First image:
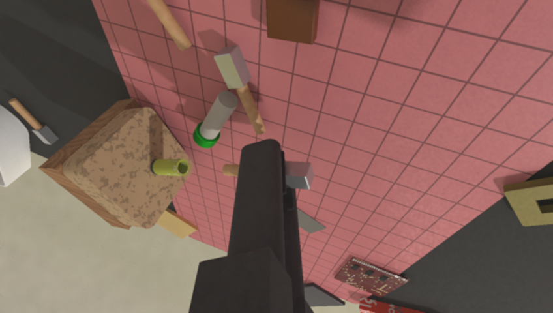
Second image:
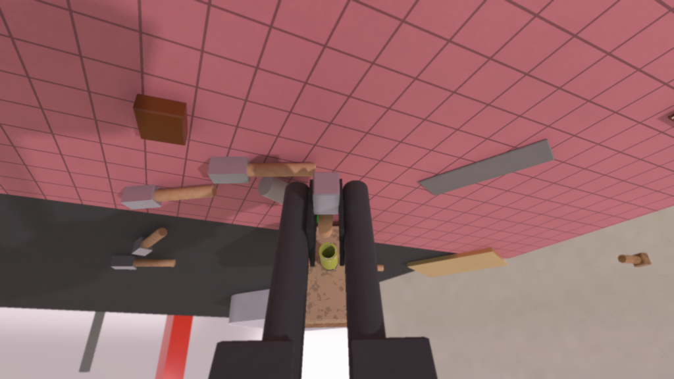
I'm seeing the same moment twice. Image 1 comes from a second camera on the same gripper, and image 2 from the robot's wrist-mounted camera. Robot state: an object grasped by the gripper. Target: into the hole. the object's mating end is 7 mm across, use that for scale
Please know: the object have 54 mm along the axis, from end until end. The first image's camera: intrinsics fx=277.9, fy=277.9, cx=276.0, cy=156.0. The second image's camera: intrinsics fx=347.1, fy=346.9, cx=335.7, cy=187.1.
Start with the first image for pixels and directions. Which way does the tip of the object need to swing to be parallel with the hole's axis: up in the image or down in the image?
Down
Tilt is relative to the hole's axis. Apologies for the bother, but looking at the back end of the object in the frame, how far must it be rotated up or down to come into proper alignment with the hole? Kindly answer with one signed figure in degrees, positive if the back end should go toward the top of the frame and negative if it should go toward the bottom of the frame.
+2°
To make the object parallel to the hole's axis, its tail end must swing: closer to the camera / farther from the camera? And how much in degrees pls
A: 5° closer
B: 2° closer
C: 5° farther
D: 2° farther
B
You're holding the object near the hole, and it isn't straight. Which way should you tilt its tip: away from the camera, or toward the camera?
away
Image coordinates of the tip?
x=225, y=169
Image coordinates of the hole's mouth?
x=182, y=167
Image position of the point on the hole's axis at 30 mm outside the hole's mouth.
x=217, y=168
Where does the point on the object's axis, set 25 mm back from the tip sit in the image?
x=261, y=172
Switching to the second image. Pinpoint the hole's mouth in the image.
x=328, y=251
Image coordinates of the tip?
x=325, y=231
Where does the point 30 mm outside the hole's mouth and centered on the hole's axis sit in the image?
x=326, y=234
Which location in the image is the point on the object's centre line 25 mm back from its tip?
x=325, y=212
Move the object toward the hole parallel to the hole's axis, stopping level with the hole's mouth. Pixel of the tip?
x=327, y=252
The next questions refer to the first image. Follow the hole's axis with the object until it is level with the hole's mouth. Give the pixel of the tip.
x=182, y=168
